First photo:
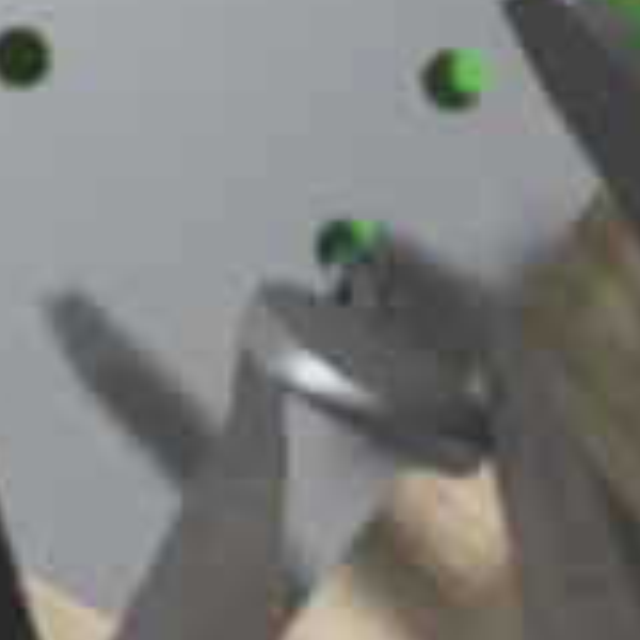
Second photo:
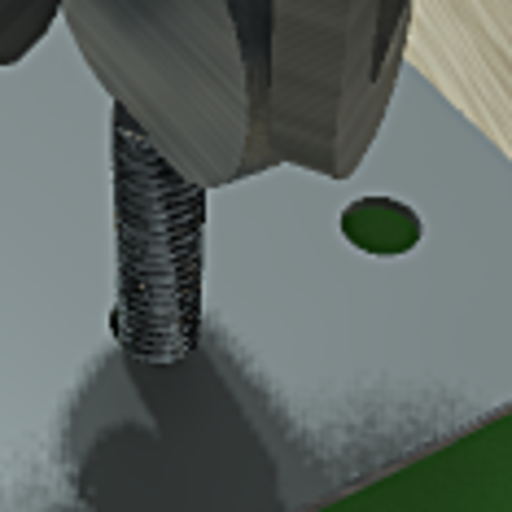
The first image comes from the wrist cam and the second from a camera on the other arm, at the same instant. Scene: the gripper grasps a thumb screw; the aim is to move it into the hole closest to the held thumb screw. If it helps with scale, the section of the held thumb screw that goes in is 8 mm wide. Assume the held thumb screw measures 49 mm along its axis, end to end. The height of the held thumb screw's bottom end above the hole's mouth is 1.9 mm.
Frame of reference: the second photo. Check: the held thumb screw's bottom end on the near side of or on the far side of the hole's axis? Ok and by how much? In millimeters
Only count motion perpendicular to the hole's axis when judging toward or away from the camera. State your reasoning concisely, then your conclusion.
The second photo: tip at (158, 335), hole at (153, 320)
The first photo: tip at (362, 271), hole at (346, 247)
Let g be the gap along the axis, d the offset away from the second photo's camera, and s the offset to the right in the second photo
s ≈ 0.5 mm
In the second photo it looks -1.4 mm out along the axis: 0.65 g + 0.76 d = -1.4
In the first photo it looks 3.4 mm out along the axis: 0.33 g - 0.85 d - 0.41 s = 3.4
Solving: g = 1.9 mm, d = -3.5 mm
Answer: near side, 3.5 mm
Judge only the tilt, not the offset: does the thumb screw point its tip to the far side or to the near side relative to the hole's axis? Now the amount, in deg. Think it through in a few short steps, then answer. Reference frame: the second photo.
Tip at (158, 335)
30 mm back along its center line: (160, 80)
If it were straight, that would be at (156, 89)
The difference has a component of 8.7 px to the far side
At about 8.12 px/mm, that's 8.7 / 8.12 = 1.1 mm
Its rear end leans asin(1.1 / 30) = 2° that way, so its tip points to the near side
Answer: near side, 2 degrees
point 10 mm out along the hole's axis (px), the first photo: (348, 273)
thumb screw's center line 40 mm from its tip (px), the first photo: (372, 385)
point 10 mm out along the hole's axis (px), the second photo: (153, 249)
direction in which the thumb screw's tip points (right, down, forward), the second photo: [0.04, 0.66, 0.75]
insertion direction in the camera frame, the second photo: [0.05, 0.63, 0.77]
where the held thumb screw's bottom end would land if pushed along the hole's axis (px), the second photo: (158, 347)
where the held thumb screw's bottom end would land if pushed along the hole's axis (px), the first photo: (361, 266)
